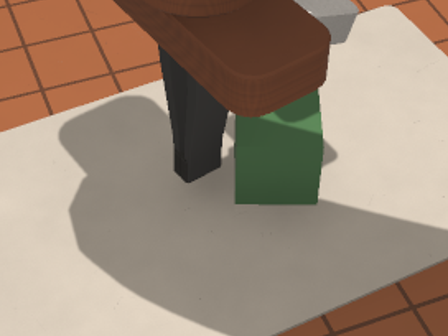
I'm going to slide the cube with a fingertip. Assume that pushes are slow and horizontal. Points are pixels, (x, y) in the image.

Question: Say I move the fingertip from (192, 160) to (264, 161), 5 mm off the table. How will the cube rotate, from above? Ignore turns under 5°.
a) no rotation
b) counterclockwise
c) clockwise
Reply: c
